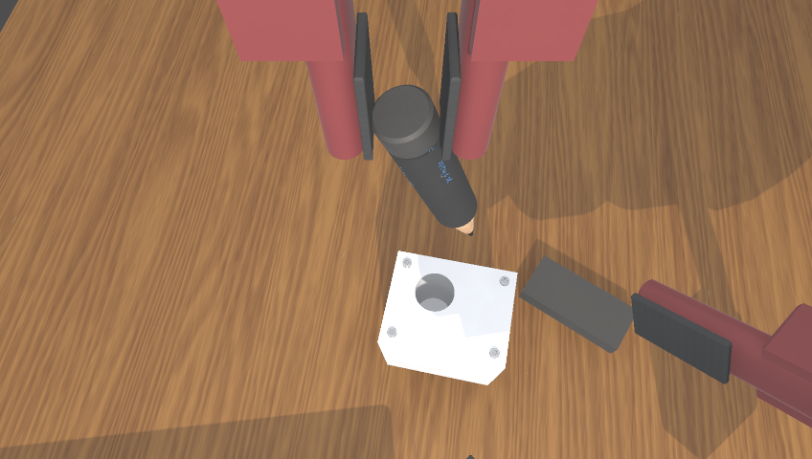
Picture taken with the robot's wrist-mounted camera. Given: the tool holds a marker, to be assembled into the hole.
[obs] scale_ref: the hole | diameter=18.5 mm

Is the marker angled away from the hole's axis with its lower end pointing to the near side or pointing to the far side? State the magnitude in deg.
7 degrees to the far side
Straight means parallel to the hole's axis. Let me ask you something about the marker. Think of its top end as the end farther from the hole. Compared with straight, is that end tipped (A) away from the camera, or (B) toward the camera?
B
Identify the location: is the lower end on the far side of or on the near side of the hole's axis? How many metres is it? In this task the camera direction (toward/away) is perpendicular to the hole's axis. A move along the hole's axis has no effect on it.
0.0256 m to the far side
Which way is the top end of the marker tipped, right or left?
It's tipped left.
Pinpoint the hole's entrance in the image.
(434, 292)
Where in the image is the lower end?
(471, 234)
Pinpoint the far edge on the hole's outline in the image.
(437, 273)
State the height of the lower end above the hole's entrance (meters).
0.0147
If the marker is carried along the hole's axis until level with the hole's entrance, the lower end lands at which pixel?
(468, 245)
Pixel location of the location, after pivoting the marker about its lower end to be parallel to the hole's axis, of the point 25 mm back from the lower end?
(476, 211)
